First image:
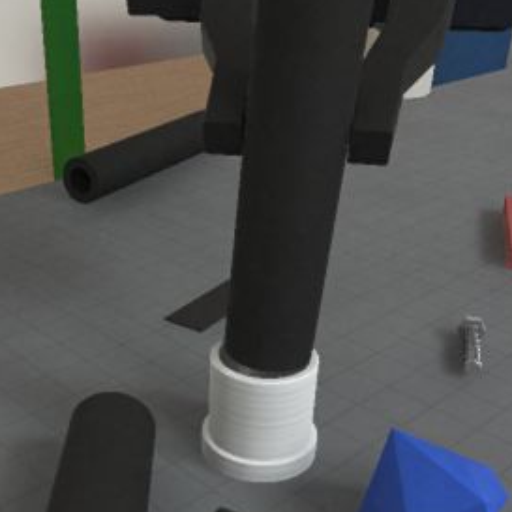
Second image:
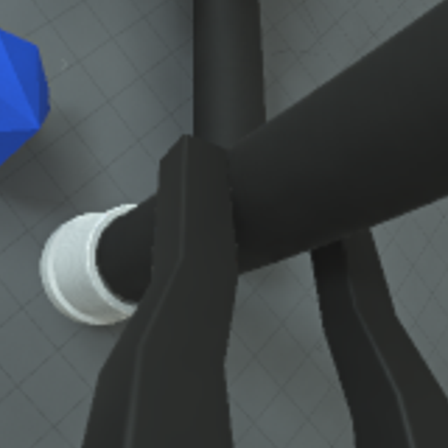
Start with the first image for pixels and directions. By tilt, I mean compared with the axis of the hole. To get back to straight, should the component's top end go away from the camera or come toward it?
Away
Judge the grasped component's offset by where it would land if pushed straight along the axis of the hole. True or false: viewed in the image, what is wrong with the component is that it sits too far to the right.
True
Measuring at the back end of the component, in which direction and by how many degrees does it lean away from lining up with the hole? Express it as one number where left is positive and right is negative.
-3°
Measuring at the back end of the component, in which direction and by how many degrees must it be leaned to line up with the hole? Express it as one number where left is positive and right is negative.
+3°
